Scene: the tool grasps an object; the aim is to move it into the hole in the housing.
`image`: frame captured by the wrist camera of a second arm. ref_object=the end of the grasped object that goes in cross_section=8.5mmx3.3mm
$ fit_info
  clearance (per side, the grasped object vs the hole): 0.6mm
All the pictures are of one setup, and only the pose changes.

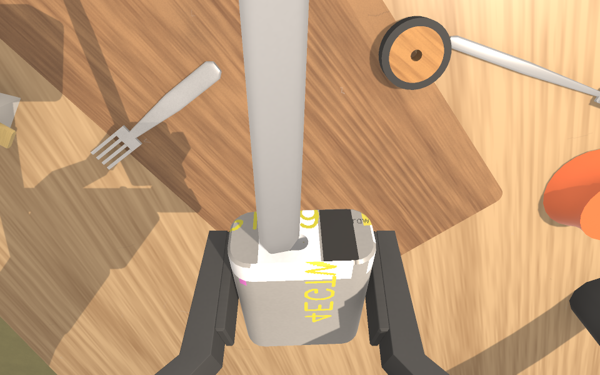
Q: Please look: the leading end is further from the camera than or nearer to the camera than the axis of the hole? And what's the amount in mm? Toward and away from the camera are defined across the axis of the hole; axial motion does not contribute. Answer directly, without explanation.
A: 1.8 mm nearer
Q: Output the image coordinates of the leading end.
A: (279, 248)
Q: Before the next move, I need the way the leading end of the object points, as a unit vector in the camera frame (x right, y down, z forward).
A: [-0.03, 0.70, 0.71]

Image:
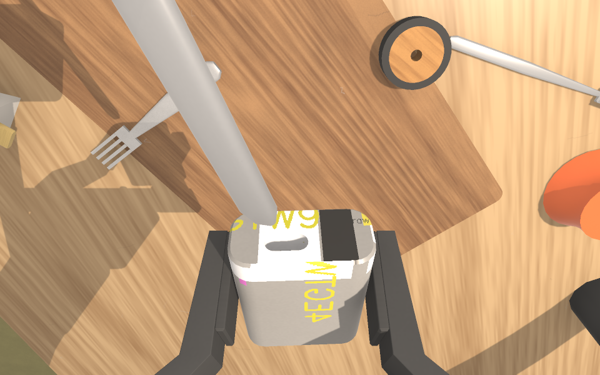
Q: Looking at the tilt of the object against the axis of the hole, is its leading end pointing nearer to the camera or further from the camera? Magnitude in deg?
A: 3° nearer
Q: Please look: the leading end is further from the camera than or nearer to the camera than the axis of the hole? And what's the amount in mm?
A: 0.0 mm
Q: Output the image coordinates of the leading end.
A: (264, 221)
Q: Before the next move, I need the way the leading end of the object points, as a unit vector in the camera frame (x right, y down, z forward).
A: [0.28, 0.69, 0.67]

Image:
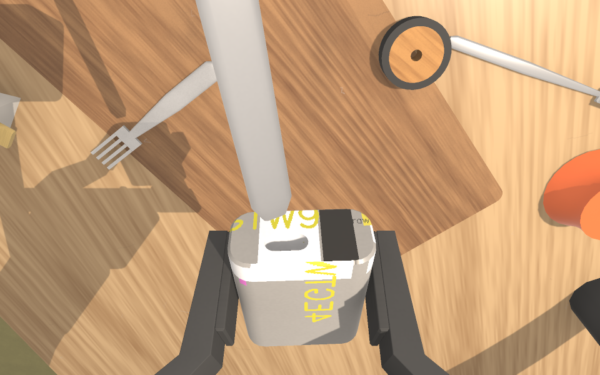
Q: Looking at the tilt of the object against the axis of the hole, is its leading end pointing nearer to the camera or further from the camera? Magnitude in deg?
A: 6° nearer
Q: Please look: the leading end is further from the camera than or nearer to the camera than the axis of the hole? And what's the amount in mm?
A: 1.3 mm further
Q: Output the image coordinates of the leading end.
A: (274, 215)
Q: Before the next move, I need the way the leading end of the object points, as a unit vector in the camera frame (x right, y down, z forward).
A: [0.11, 0.76, 0.64]

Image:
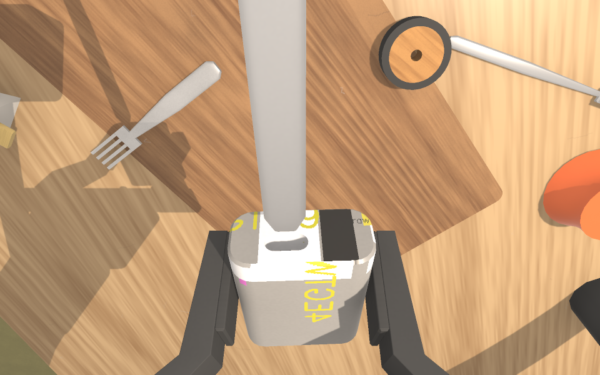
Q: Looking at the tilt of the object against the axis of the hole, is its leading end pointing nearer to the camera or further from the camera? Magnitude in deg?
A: 0°
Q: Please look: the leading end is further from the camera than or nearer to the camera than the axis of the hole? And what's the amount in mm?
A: 0.0 mm
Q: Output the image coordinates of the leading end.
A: (285, 227)
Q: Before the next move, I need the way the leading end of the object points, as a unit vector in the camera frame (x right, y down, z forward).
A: [0.01, 0.70, 0.71]

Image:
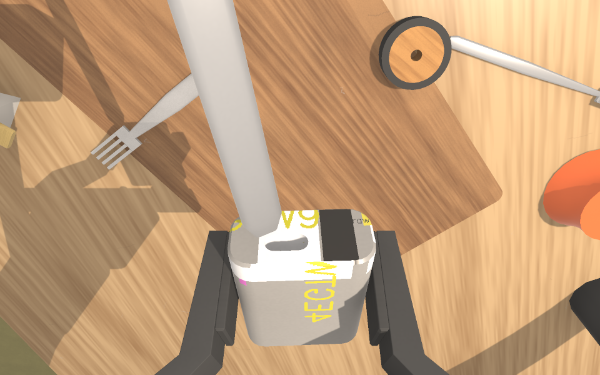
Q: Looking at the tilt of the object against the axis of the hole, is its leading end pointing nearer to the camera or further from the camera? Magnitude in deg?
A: 6° nearer
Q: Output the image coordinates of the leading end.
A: (265, 231)
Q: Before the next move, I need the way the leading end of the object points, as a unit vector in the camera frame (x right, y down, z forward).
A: [0.13, 0.76, 0.64]

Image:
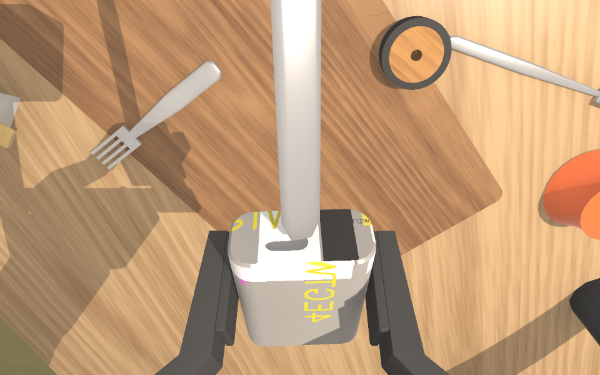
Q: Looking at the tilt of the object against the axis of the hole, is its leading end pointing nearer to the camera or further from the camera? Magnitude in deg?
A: 17° nearer
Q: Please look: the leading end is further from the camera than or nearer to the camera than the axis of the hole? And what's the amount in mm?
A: 0.5 mm further
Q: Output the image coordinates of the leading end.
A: (301, 236)
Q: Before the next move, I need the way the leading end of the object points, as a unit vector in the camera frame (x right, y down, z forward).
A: [0.02, 0.88, 0.47]

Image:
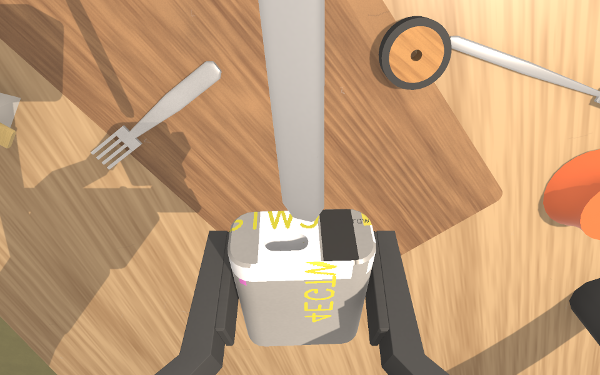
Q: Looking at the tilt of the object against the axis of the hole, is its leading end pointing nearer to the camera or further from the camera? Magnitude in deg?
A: 1° further
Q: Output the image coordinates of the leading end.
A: (303, 216)
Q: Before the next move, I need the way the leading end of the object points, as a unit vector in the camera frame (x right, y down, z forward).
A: [0.04, 0.69, 0.72]

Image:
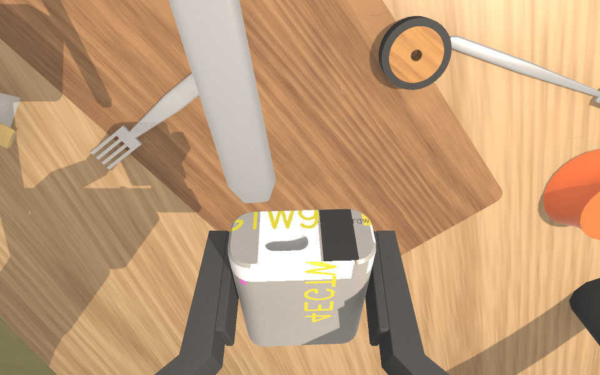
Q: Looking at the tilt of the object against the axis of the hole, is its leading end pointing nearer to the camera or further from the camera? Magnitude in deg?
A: 5° nearer
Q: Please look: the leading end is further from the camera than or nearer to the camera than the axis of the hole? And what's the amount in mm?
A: 2.3 mm nearer
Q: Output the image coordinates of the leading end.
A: (256, 198)
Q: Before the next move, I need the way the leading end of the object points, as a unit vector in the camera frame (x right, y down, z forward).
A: [0.11, 0.75, 0.66]
